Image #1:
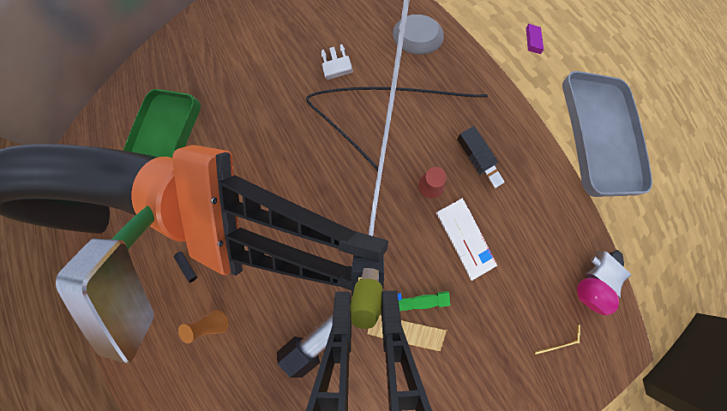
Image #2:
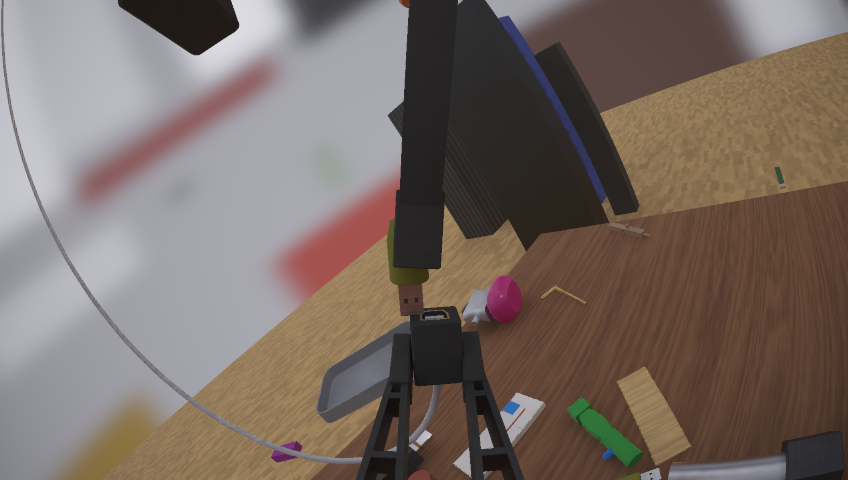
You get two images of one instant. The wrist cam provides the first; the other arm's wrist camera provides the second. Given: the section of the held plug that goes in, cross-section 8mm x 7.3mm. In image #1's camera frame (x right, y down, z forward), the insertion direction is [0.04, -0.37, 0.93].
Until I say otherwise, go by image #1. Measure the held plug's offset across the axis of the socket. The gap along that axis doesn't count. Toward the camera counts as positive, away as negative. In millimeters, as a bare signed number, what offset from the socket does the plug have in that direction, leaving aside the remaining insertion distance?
7.7
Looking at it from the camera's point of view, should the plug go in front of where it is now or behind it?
behind
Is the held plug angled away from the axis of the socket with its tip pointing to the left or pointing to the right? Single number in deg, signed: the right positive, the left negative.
5
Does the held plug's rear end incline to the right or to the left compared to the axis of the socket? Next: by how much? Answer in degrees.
Left, 5 degrees
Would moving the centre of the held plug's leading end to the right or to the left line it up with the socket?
Left
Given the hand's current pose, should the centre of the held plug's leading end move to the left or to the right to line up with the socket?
Left
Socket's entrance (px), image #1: (367, 285)
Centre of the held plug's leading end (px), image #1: (371, 274)
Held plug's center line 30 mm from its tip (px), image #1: (364, 315)
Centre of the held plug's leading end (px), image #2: (411, 311)
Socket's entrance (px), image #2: (434, 314)
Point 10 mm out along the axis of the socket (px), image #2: (432, 287)
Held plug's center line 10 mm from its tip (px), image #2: (409, 284)
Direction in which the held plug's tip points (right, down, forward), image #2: [0.06, 0.97, 0.23]
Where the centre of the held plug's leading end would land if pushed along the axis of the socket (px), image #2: (412, 314)
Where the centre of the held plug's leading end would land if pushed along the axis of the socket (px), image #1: (371, 273)
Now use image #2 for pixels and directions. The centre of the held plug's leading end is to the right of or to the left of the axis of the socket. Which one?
Left
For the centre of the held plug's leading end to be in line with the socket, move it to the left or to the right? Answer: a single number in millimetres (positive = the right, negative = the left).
7.7
